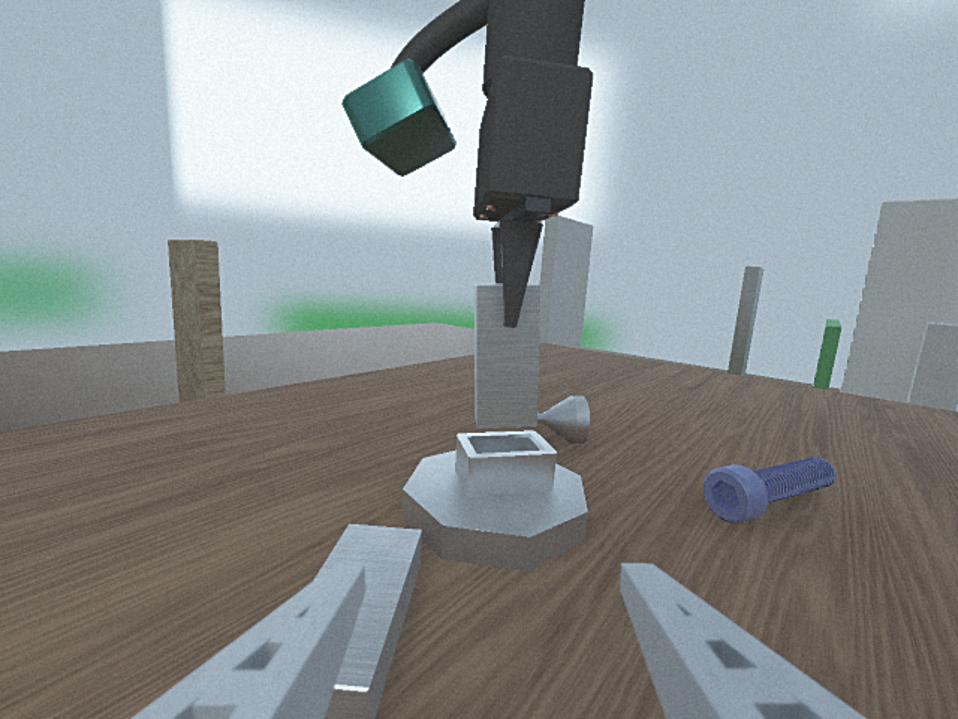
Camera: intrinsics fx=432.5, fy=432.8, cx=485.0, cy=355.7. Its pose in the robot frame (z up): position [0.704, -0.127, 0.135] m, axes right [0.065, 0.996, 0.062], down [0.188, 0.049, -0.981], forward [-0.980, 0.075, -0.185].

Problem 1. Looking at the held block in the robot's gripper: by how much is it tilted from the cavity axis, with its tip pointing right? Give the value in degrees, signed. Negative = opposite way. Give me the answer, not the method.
+3
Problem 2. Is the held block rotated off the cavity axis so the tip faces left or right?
Right
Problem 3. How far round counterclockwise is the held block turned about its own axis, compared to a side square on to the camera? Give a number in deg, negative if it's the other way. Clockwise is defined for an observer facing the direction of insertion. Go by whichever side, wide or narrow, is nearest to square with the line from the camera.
+9
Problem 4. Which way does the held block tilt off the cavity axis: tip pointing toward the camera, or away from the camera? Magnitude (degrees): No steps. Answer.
Away, 1°
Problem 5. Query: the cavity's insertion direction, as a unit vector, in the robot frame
[0.00, 0.00, -1.00]
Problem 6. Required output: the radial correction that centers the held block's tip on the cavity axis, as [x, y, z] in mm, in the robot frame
[2.4, 0.7, 0.0]
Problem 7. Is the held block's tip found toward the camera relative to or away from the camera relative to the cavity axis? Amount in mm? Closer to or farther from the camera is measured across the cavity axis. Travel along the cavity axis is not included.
Can't tell exactly from this view: somewhere between 6.0 mm toward and 4.0 mm away. I'd look again from closer, or from another side.
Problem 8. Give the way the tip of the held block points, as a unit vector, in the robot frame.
[-0.01, 0.06, -1.00]
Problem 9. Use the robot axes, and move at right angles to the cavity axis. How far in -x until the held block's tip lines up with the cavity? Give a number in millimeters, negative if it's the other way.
-2.4
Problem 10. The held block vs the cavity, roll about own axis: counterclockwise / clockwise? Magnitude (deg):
Clockwise, 9°
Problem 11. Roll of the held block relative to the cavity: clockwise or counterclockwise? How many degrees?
Clockwise, 9°
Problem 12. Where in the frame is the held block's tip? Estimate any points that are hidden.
(504, 422)
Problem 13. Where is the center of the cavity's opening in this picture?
(505, 443)
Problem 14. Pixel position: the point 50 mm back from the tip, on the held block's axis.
(505, 334)
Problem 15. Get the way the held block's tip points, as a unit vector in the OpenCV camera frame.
[0.00, 0.98, 0.20]
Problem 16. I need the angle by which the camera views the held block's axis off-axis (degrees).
70°
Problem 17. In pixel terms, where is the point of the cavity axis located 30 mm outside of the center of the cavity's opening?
(509, 391)
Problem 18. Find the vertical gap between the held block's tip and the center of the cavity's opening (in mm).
11.3 mm
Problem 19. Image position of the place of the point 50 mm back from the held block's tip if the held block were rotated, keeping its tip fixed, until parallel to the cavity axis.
(511, 334)
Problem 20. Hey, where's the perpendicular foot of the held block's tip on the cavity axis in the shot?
(506, 424)
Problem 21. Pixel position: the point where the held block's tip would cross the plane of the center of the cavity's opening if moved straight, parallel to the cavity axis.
(503, 441)
